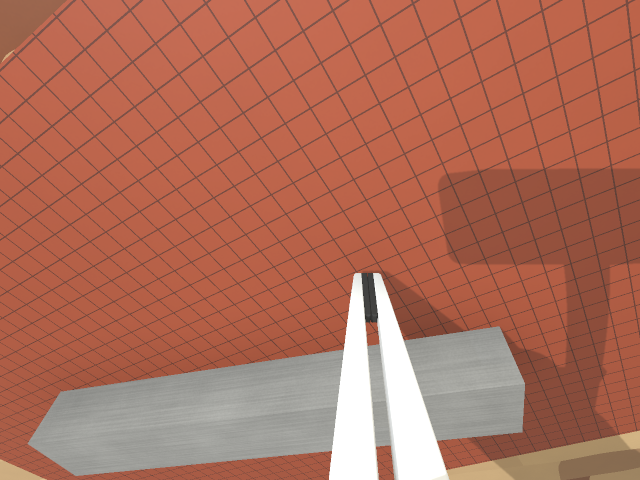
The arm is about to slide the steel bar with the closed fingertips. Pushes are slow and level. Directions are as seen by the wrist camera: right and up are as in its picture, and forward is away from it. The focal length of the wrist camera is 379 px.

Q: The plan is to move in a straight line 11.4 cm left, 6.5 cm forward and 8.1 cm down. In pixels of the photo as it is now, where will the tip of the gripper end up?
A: (146, 410)

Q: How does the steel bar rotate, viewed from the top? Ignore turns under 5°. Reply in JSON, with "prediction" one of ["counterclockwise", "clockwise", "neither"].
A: {"prediction": "counterclockwise"}
